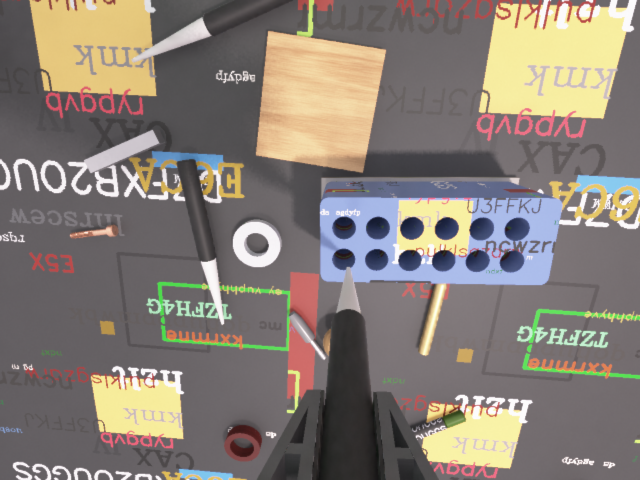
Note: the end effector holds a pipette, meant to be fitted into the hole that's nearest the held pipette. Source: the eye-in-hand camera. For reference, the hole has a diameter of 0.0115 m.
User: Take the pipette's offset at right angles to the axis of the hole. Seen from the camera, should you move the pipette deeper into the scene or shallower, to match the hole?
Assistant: Deeper

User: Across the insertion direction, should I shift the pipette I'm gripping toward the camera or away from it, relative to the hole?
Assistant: I should shift it away from the camera.

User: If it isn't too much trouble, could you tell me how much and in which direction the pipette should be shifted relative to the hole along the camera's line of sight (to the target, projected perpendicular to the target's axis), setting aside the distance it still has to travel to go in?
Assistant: 0.9 mm away from the camera

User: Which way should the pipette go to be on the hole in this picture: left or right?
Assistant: left

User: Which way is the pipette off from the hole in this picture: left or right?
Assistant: right
